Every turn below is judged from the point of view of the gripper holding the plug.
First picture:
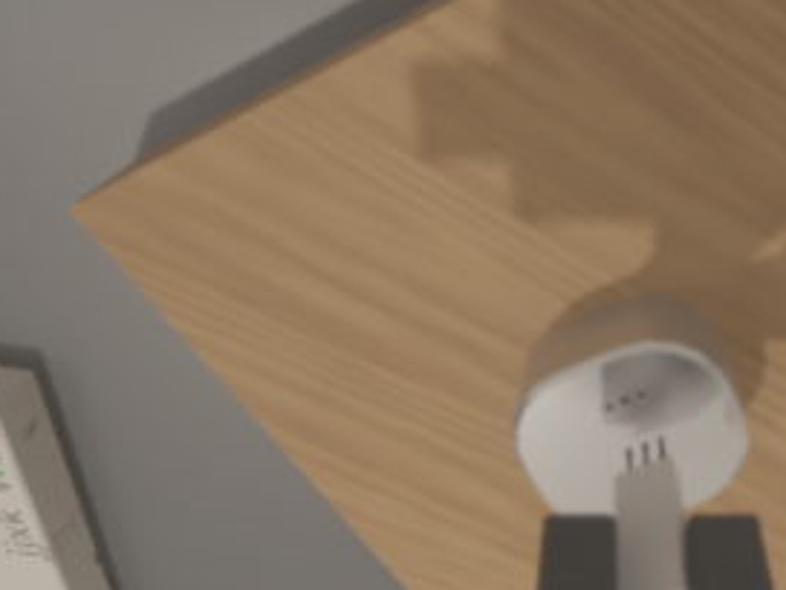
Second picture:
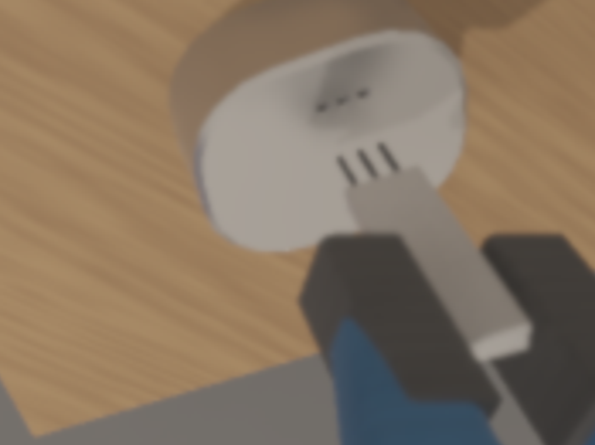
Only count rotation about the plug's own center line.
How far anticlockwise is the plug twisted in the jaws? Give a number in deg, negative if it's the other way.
23.0
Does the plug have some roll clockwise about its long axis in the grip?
No
